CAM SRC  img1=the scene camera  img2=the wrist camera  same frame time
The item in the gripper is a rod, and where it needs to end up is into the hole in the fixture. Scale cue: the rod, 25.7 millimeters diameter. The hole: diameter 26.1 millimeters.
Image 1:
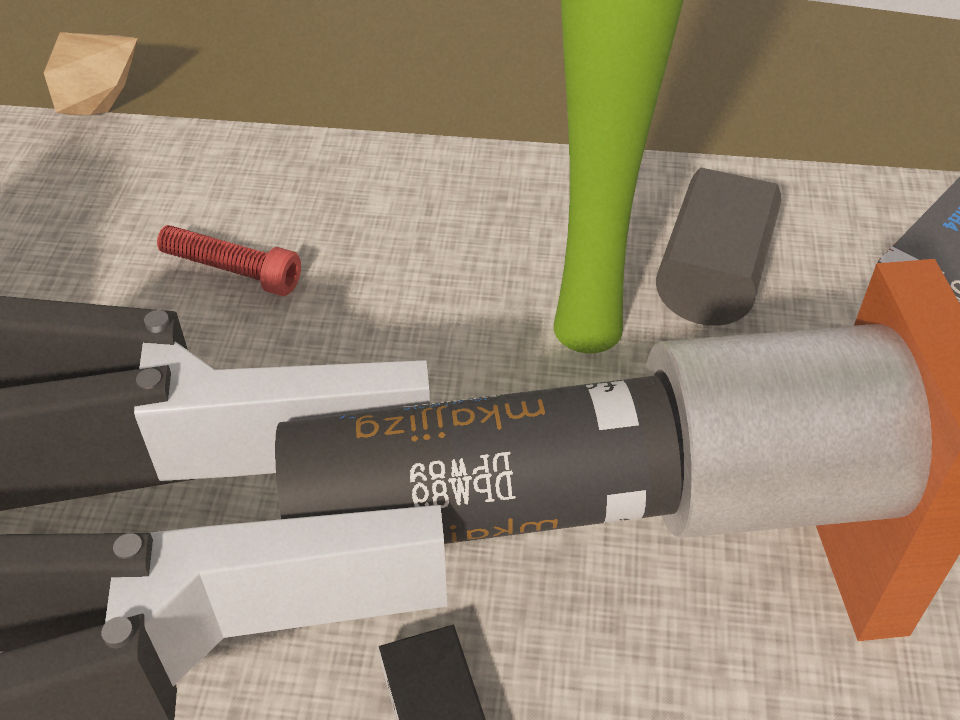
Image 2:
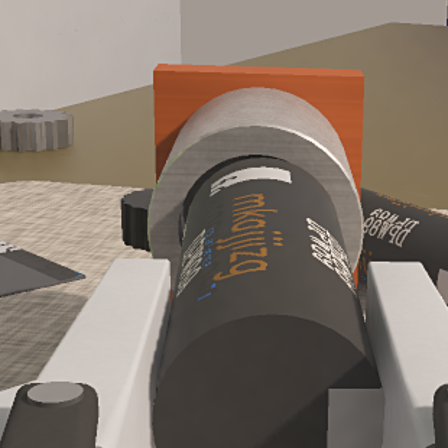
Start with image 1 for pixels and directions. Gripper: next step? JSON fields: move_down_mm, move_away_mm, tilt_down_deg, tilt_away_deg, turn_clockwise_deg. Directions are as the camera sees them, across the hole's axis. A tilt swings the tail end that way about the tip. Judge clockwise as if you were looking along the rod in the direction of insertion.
{"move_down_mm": -0.9, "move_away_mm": 0.6, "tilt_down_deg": -2, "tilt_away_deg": -1, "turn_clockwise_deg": 0}
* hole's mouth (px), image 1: x=665, y=439
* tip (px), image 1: x=663, y=444
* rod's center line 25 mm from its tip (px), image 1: x=529, y=461
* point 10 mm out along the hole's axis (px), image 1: x=612, y=443
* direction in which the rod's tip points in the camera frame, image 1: [0.99, -0.12, 0.05]
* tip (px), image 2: x=263, y=232
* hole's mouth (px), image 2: x=256, y=230
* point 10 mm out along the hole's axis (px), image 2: x=255, y=247
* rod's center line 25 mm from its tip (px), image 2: x=265, y=283
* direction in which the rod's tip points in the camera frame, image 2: [-0.12, -0.36, 0.93]
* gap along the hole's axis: 0.7 mm
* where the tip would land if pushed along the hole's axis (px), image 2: x=263, y=231
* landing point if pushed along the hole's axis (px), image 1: x=666, y=444
